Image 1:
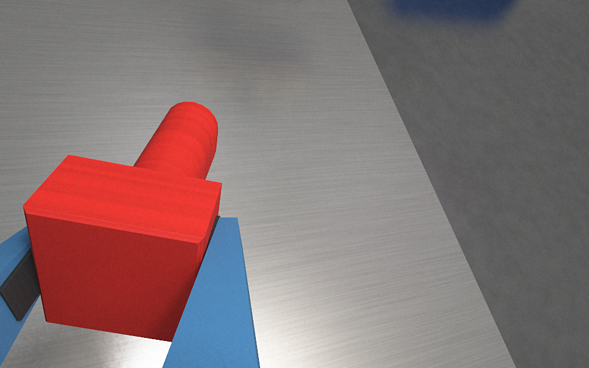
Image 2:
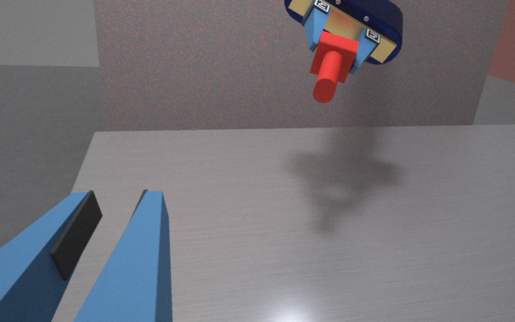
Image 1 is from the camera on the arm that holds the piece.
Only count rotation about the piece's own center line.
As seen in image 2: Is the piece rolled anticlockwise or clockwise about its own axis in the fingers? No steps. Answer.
anticlockwise
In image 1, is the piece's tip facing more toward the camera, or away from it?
away
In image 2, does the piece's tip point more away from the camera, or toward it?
toward
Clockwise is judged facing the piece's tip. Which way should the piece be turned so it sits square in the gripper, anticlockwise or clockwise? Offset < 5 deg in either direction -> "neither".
clockwise
